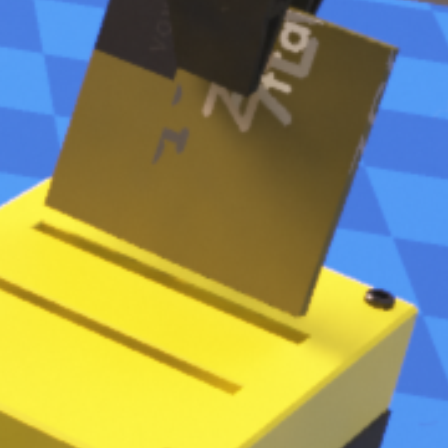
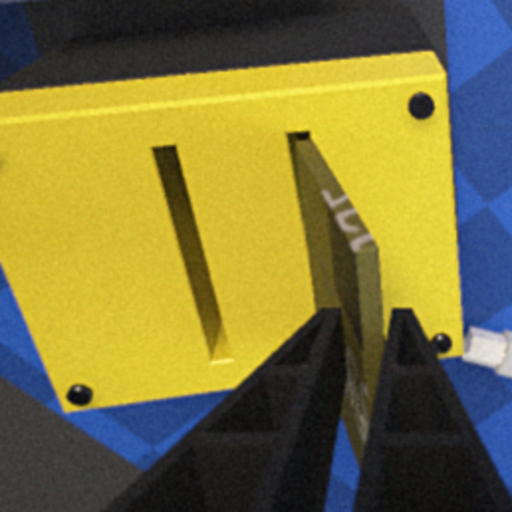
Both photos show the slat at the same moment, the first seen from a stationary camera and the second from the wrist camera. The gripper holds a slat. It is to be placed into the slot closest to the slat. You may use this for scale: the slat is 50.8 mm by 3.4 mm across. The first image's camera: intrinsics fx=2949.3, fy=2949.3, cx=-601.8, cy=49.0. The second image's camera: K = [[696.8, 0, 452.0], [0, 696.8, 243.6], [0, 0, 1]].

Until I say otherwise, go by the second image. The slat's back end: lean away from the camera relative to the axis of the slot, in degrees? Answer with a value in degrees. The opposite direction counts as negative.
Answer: -3

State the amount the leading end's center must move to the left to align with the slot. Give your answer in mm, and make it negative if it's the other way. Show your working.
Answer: Leading end at [316, 256], slot at [318, 247]
Gap along the axis ≈ 4.2 mm
Pushed straight in, it lands at [317, 246]
Its miss has a component of 1.0 px to the left
Scale that way ≈ 4.74 px/mm
Offset = 1.0 / 4.74 = 0.2 mm
Answer: -0.2

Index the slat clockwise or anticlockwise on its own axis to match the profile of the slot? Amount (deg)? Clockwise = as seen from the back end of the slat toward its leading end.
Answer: Anticlockwise, 3°
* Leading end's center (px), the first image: [170, 259]
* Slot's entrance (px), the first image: [167, 280]
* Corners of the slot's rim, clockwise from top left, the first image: [31, 227], [43, 220], [308, 335], [297, 344]
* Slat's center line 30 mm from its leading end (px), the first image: [224, 100]
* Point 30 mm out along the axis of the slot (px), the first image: [206, 128]
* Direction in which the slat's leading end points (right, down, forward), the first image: [-0.24, 0.94, 0.25]
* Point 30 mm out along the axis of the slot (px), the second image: [315, 326]
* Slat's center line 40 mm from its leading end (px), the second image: [363, 364]
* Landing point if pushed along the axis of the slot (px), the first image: [165, 280]
